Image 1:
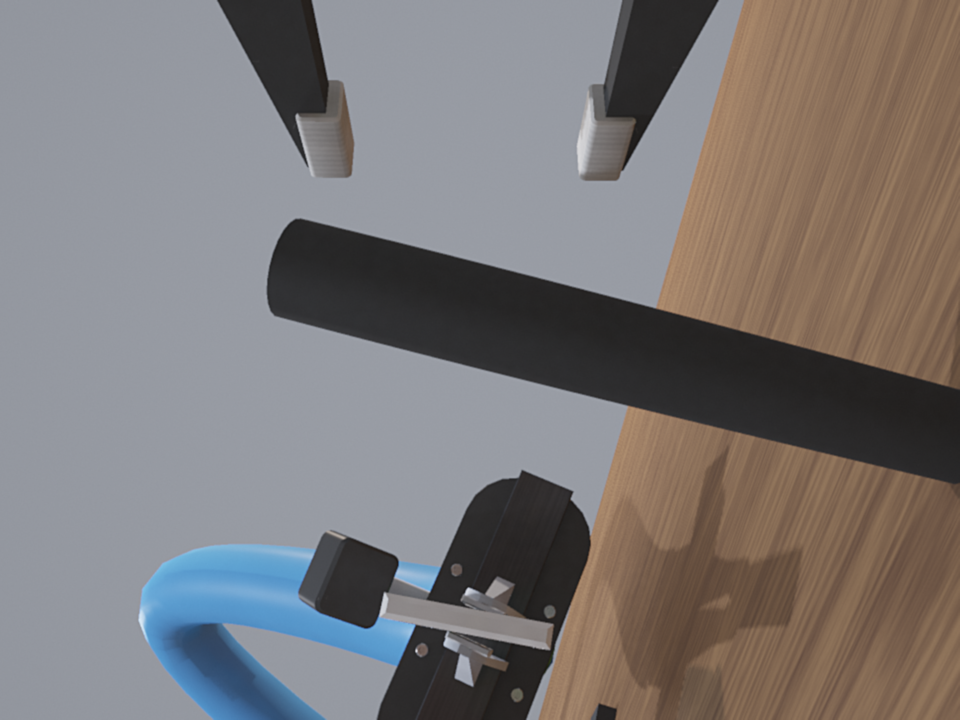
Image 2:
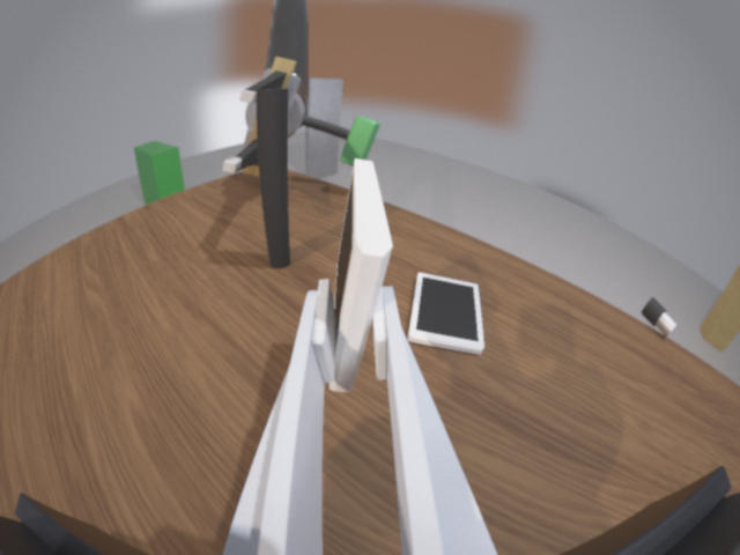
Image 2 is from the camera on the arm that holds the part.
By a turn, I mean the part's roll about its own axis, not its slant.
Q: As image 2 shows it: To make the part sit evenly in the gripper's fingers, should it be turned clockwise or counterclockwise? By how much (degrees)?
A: 13° counterclockwise
